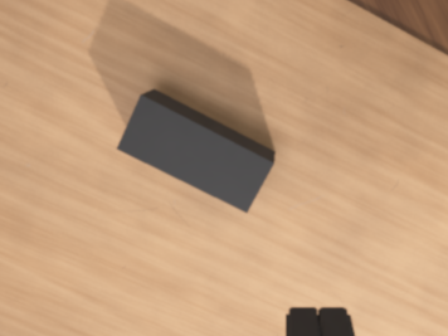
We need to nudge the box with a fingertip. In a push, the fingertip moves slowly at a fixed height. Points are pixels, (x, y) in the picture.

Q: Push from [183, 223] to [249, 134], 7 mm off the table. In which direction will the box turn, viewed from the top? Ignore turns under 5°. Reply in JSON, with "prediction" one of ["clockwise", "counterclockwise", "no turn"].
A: {"prediction": "counterclockwise"}
